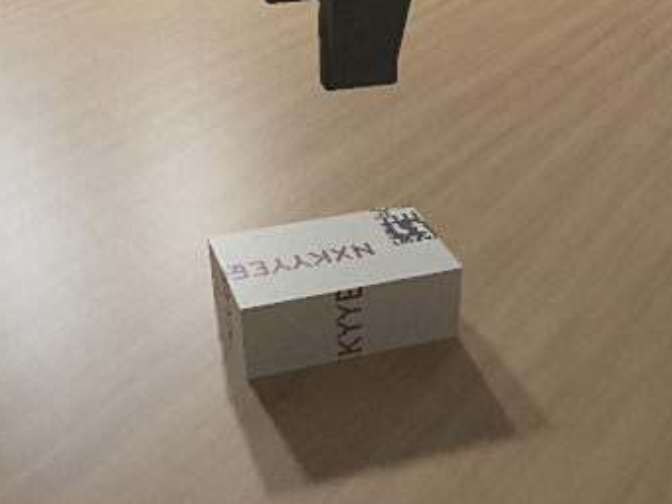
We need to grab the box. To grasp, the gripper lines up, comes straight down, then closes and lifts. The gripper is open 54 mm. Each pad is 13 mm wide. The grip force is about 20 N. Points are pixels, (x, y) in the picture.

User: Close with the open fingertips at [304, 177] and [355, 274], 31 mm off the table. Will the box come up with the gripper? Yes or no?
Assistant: No
